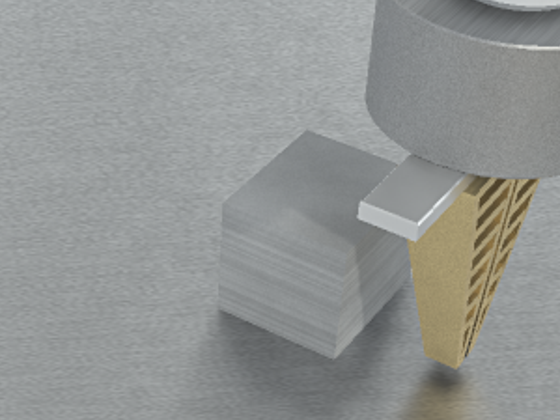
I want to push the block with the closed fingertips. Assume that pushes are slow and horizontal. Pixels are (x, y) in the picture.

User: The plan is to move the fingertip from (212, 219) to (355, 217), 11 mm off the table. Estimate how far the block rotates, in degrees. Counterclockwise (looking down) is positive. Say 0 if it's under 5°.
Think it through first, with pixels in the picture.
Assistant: In the picture, it goes mostly right.
The center of mass is at (320, 241). Projected to the push's height, it's at (317, 266).
The push's line passes above the center of mass.
Pushing right, above the center of mass, turns it clockwise.
Answer: -33
